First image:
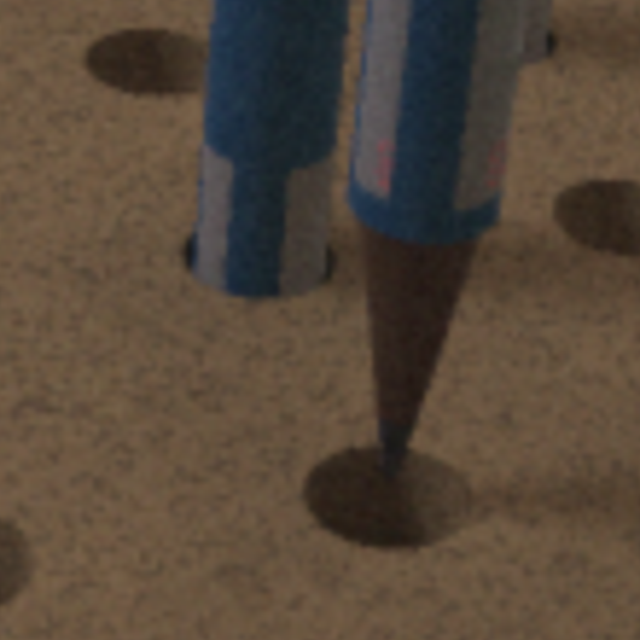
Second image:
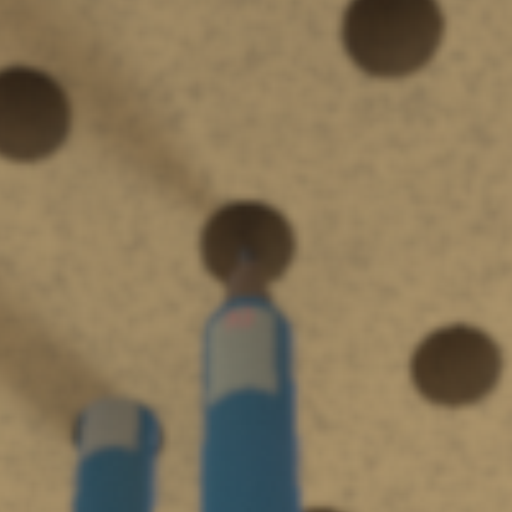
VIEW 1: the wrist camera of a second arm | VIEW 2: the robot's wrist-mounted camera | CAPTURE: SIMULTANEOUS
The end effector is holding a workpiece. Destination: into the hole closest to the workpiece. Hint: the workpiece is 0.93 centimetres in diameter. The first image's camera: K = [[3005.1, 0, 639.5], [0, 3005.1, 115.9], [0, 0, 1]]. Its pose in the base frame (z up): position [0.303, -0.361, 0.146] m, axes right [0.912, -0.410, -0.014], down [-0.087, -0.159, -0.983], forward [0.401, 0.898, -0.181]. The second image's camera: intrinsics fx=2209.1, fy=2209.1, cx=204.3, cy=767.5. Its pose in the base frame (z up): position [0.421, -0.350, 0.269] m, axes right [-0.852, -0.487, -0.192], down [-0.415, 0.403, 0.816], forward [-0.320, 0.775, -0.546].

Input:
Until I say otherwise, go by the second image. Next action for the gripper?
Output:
It's lined up and straight, so push it straight in.
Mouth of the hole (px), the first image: (388, 496)
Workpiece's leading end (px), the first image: (390, 476)
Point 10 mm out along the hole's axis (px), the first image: (403, 368)
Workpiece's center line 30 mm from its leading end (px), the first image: (440, 67)
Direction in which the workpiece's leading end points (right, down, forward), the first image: [-0.14, 0.86, 0.49]
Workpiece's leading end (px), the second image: (247, 252)
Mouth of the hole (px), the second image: (247, 245)
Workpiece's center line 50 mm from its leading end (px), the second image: (250, 484)
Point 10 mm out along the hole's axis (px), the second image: (248, 285)
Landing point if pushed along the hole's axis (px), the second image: (247, 245)
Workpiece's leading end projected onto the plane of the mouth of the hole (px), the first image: (387, 496)

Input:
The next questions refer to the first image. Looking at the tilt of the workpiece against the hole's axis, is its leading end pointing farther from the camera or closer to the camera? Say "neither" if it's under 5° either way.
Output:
neither
